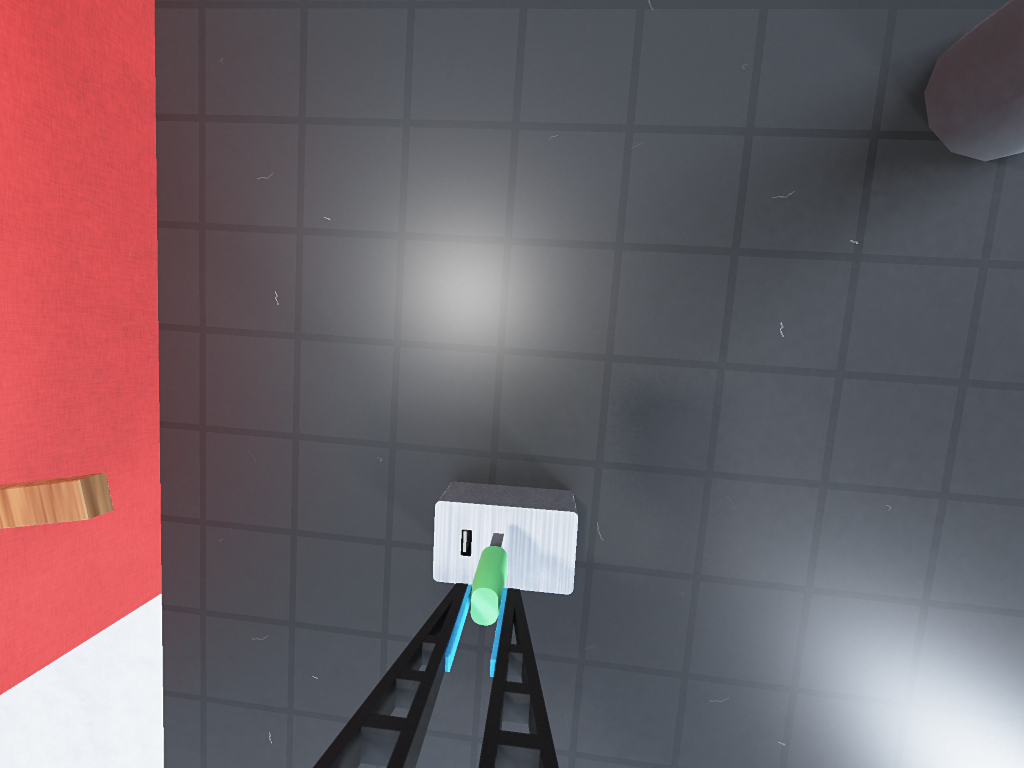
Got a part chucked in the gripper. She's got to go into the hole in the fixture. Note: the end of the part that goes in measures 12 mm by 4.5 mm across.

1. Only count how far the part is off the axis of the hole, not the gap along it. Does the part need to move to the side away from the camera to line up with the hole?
Yes
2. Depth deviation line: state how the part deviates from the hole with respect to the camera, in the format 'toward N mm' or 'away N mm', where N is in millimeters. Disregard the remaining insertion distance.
toward 13 mm
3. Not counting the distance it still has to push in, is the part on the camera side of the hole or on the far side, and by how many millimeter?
On the camera side, 13 mm.
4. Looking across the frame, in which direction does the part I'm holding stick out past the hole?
To the right.
